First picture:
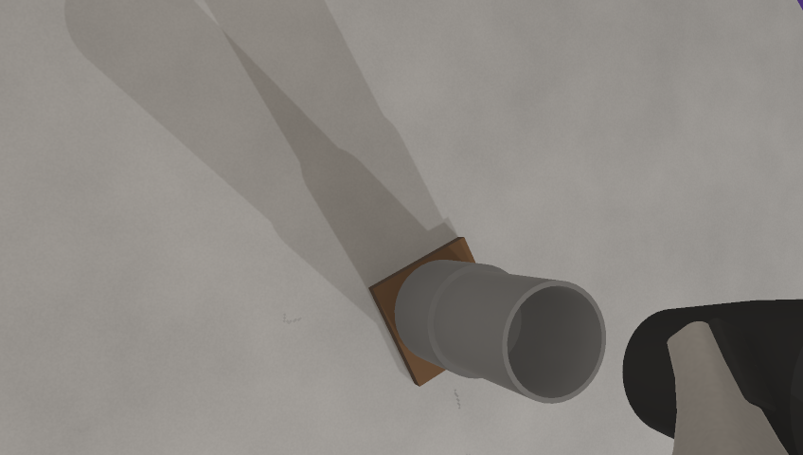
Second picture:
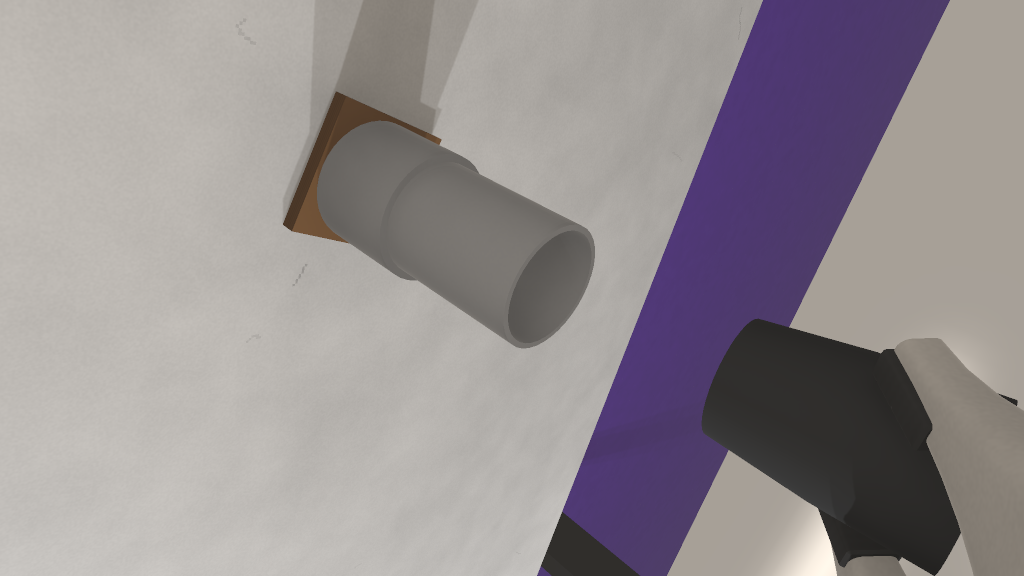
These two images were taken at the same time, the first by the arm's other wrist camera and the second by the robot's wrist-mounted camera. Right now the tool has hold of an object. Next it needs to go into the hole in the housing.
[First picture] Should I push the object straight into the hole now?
No. Tilt the object's tail end 3.5 degrees down in the image and 4.3 degrees farther from the camera, pivoting on its leading end. Move the object 0.6 mm down in the image and 4.3 mm farther from the camera. Then guide it straight in.
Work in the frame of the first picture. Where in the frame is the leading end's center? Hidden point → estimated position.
(674, 371)
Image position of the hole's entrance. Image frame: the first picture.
(555, 341)
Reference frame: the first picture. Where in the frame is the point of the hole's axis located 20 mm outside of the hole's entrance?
(607, 355)
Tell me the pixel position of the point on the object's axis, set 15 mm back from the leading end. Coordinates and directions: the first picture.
(735, 381)
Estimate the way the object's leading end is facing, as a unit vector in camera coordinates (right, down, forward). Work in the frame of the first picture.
[-0.32, 0.07, 0.94]
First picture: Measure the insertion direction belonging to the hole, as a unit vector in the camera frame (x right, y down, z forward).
[-0.37, -0.01, 0.93]
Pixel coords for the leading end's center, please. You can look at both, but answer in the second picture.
(733, 377)
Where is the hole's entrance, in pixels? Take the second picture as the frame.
(551, 288)
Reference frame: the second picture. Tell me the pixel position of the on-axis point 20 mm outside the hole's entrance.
(623, 330)
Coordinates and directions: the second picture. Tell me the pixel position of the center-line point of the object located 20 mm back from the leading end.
(845, 428)
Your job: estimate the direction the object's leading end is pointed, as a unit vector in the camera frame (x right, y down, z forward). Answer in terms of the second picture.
[-0.75, -0.35, 0.56]
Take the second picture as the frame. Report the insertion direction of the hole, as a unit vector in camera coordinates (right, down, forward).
[-0.72, -0.44, 0.54]
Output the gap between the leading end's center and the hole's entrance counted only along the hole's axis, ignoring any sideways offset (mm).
44.7
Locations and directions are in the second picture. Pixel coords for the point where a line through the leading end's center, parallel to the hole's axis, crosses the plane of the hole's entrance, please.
(552, 273)
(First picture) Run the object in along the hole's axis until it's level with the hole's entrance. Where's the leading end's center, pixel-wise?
(542, 335)
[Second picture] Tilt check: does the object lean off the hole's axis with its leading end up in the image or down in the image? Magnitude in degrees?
5.3 degrees down
